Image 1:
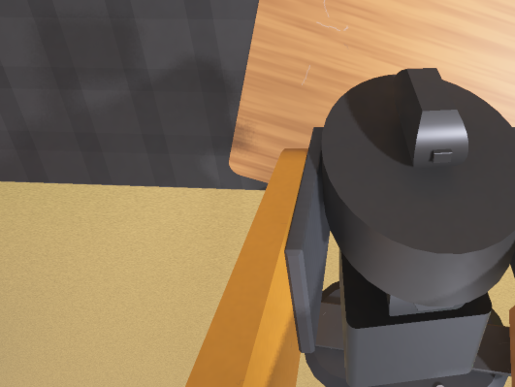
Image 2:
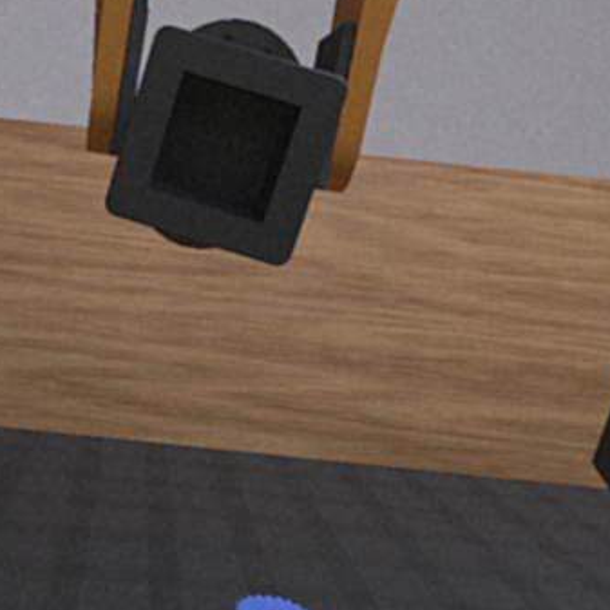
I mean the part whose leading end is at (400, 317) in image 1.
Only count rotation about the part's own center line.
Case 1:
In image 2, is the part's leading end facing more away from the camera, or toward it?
toward
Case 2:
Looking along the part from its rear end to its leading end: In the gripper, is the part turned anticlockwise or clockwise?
anticlockwise
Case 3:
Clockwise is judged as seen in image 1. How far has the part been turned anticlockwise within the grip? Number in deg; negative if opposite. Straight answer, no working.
8
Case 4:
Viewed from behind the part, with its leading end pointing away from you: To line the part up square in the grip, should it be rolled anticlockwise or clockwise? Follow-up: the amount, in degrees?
clockwise, 8°
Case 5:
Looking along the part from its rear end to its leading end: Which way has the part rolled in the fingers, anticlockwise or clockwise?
anticlockwise
